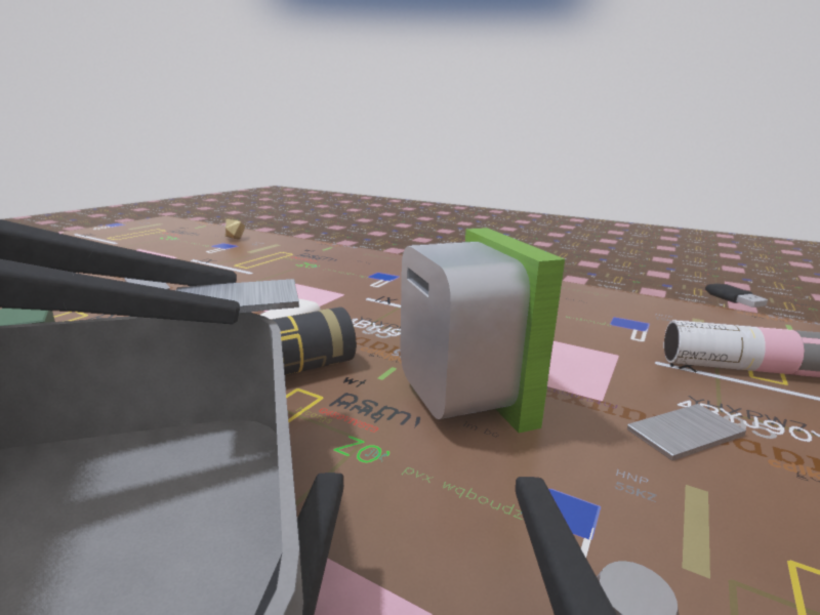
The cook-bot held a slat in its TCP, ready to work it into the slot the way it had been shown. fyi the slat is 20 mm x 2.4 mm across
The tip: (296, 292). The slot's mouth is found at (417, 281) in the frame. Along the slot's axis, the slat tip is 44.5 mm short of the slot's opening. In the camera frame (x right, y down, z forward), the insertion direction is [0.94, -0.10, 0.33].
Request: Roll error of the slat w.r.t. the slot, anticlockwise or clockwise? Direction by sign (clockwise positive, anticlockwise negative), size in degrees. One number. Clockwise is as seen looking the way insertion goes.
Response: 4
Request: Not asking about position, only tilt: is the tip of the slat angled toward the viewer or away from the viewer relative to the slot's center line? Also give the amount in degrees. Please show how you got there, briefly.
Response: If it were straight, the slat would be seen about 84° from end-on
It's seen about 87° from end-on
Its back end leans 87 - 84 = 3° away from the viewer, so its tip points toward the viewer
=> toward, 3 degrees
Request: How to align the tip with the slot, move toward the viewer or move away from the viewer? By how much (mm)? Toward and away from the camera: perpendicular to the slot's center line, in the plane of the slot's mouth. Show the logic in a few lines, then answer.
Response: Tip at (296, 292), slot at (417, 281)
Gap along the axis ≈ 44.5 mm
Pushed straight in, it lands at (416, 282)
Its miss has a component of 0.7 px away from the viewer
Scale that way ≈ 0.92 px/mm
Offset = 0.7 / 0.92 = 0.8 mm
=> toward, 0.8 mm
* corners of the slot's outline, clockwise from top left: (407, 267), (428, 284), (428, 296), (407, 278)
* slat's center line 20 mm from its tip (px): (236, 297)
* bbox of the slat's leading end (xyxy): [294, 278, 299, 307]
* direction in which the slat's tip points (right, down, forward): [0.96, -0.09, 0.28]
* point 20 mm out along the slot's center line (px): (365, 285)
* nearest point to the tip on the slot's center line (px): (297, 291)
